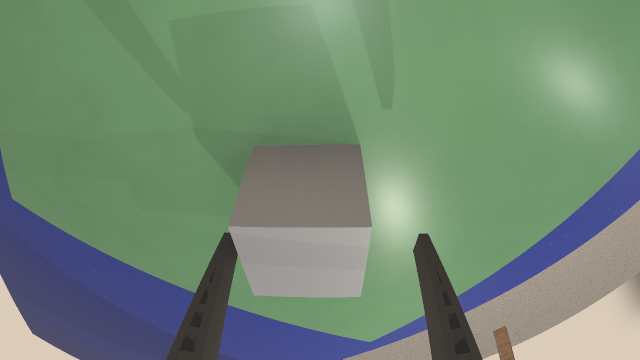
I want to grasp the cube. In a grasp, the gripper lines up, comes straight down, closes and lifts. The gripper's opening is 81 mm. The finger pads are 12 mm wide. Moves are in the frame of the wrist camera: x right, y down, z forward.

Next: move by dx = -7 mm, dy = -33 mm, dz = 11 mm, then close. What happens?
It's held firmly, and lifts cleanly.
